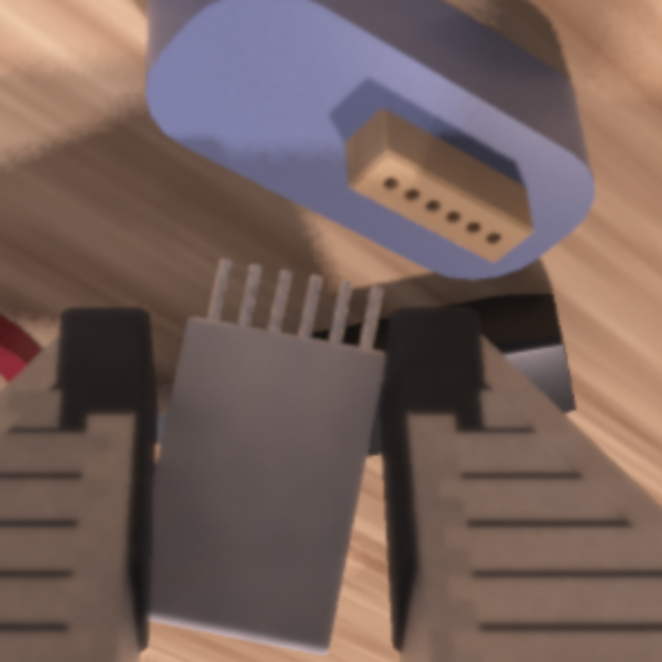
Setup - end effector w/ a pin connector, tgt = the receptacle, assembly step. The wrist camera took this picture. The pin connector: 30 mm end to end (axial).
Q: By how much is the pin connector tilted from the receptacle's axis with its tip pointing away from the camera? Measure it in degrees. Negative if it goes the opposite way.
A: -21
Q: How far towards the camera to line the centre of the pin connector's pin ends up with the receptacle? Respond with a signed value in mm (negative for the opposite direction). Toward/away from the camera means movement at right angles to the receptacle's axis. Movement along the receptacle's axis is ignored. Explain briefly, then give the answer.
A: Tip at (301, 274), receptacle at (443, 211)
Gap along the axis ≈ 14.6 mm
Pushed straight in, it lands at (294, 148)
Its miss has a component of 79.1 px nearer to the camera
Scale that way ≈ 7.84 px/mm
Offset = 79.1 / 7.84 = 10.1 mm
Final answer: -10.1
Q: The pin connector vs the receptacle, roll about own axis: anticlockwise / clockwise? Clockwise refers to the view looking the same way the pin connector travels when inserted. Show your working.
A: Across its tip, its midline runs from (221, 260) to (381, 289)
Matched to the receptacle, that would run from (235, 246) to (364, 301)
So it's rolled about 37° anticlockwise
Final answer: Anticlockwise
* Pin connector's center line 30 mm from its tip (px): (227, 631)
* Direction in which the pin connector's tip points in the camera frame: [0.20, -0.96, 0.20]
